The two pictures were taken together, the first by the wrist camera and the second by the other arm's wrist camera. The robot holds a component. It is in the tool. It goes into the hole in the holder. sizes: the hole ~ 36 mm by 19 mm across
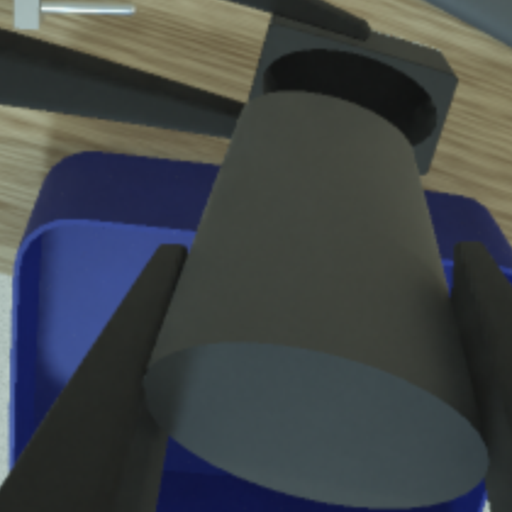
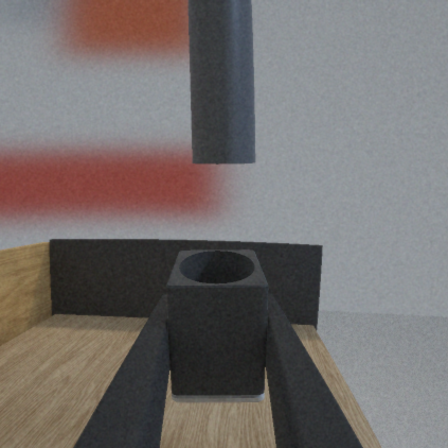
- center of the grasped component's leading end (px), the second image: [223, 162]
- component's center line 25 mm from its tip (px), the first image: [326, 179]
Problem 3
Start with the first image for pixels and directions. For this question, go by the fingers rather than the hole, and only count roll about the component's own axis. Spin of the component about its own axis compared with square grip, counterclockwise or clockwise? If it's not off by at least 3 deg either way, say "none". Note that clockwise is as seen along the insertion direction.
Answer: clockwise
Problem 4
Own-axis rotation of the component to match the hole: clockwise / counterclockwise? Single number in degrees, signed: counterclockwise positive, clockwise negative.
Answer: 1
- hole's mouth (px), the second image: [217, 264]
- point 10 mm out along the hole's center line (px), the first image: [351, 112]
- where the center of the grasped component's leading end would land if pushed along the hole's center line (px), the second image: [225, 268]
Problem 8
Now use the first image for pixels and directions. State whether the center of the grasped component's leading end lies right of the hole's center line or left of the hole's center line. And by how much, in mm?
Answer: 4.7 mm left
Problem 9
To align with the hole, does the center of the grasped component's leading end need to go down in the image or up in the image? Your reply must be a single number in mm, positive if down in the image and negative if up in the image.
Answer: -0.7
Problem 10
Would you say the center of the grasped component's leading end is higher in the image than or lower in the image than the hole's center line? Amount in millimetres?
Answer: 0.7 mm lower
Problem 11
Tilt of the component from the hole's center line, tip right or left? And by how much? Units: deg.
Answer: 1 deg right
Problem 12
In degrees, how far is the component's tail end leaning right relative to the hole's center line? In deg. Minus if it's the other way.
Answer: -1
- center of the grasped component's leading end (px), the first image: [327, 137]
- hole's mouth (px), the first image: [350, 100]
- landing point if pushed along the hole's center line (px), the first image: [326, 104]
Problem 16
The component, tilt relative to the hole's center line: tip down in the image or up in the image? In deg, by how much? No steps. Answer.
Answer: 0 deg
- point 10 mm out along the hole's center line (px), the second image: [216, 225]
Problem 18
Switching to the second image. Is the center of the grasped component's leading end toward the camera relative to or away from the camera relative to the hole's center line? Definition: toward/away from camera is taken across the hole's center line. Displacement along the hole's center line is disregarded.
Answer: toward
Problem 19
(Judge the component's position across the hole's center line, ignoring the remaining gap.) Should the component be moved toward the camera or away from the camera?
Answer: away from the camera
